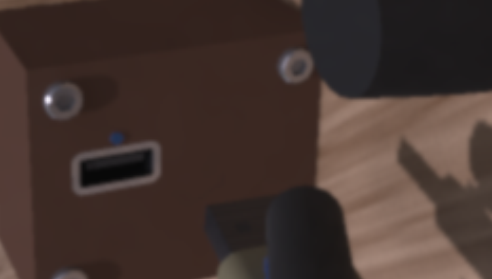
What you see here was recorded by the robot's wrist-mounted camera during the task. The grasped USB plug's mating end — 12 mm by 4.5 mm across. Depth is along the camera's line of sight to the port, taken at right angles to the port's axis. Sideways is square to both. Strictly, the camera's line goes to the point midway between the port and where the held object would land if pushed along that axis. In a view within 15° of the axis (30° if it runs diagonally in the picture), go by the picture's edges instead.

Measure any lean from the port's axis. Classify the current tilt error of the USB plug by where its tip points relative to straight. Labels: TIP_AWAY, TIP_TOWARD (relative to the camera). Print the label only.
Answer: TIP_TOWARD
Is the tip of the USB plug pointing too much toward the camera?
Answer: Yes
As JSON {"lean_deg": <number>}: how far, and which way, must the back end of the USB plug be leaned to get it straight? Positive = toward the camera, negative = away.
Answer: {"lean_deg": 7}
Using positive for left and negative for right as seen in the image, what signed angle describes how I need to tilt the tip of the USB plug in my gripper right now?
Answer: 9°
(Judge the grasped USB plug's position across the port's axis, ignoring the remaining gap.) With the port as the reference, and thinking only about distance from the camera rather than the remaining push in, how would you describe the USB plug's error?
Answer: Closer to the camera than the target
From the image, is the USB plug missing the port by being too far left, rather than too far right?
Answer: No
